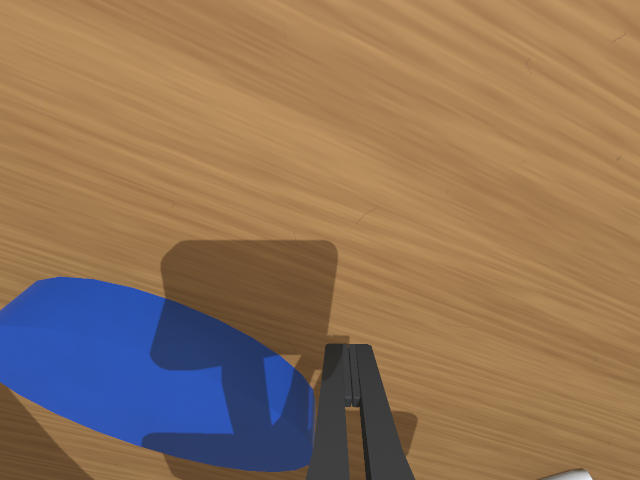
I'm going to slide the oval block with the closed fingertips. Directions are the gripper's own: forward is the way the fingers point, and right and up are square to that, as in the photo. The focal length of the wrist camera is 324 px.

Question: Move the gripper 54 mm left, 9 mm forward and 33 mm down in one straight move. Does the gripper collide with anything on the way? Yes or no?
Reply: Yes
